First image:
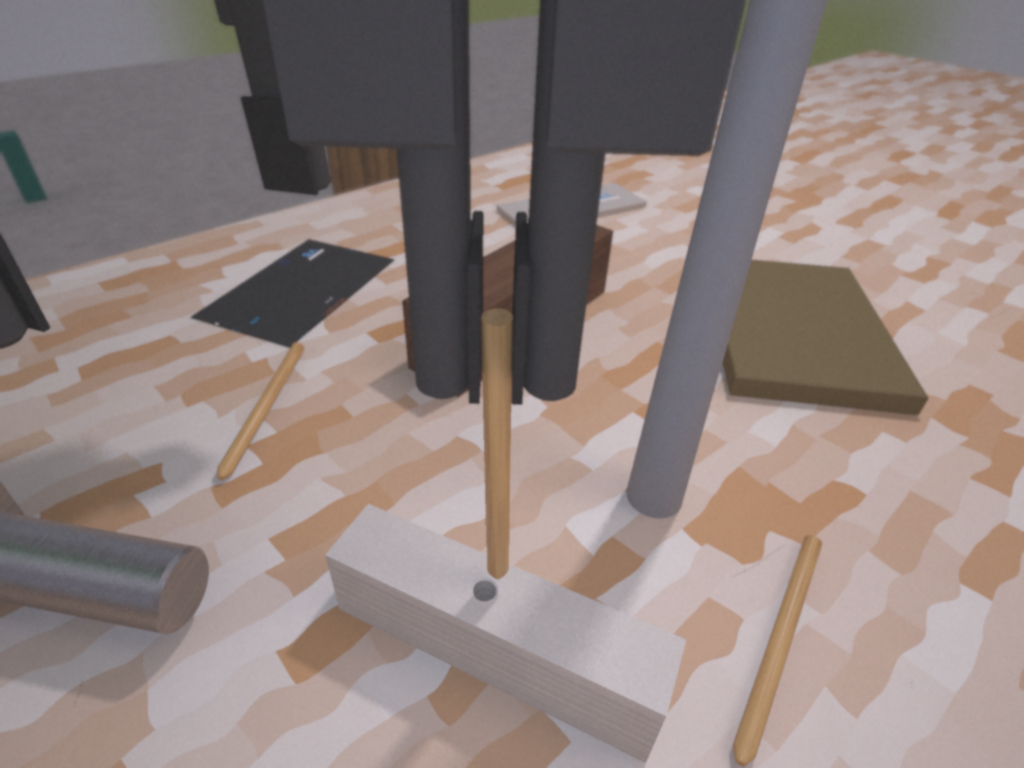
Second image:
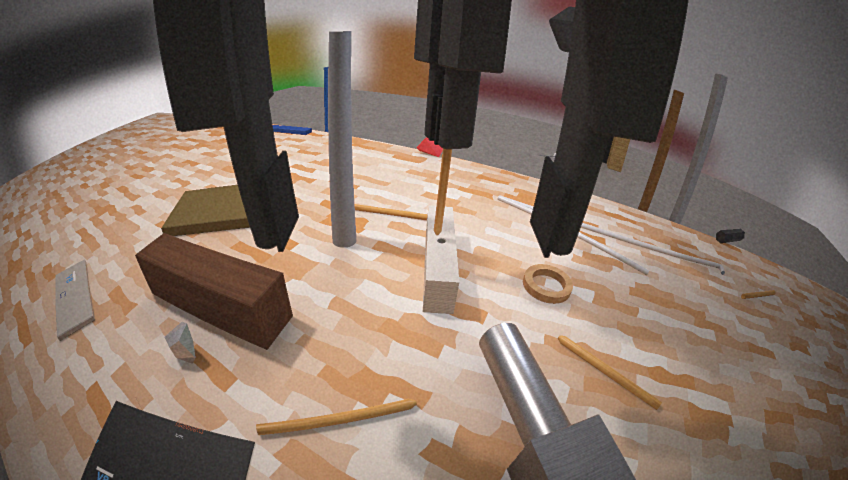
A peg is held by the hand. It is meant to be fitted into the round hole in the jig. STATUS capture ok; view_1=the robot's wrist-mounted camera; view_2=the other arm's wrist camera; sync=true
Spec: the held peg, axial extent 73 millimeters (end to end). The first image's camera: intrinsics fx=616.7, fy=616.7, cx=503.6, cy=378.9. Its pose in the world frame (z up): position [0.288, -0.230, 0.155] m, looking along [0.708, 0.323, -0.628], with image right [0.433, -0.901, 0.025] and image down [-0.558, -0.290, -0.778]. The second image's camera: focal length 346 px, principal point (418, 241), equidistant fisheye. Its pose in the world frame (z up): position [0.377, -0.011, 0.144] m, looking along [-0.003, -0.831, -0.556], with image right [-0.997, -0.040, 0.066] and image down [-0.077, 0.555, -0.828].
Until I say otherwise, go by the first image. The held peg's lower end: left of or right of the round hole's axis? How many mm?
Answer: 3.1 mm right

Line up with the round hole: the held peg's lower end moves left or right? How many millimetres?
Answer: 3.1 mm left

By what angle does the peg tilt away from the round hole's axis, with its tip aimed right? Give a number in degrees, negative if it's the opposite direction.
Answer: 1

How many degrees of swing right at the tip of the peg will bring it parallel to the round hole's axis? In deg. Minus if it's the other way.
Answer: -1

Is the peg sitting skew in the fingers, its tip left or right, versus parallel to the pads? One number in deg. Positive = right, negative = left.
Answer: 1

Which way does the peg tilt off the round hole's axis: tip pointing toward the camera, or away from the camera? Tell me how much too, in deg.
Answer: 0°
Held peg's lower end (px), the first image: (497, 575)
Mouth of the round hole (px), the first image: (484, 589)
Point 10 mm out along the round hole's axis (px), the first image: (484, 564)
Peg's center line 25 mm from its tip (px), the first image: (497, 507)
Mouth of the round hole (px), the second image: (441, 240)
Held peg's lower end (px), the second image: (437, 234)
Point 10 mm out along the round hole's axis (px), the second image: (443, 226)
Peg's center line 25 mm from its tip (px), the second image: (441, 199)
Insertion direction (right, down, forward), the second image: [-0.07, 0.83, 0.56]
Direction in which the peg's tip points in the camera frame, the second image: [-0.07, 0.82, 0.57]
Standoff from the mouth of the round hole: 3.0 mm
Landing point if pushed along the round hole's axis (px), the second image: (436, 238)
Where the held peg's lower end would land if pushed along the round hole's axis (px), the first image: (497, 582)

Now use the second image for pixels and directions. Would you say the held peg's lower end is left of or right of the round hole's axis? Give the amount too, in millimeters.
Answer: 3.2 mm left

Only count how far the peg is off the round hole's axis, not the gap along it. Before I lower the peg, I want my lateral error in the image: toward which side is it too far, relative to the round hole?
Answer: The left.
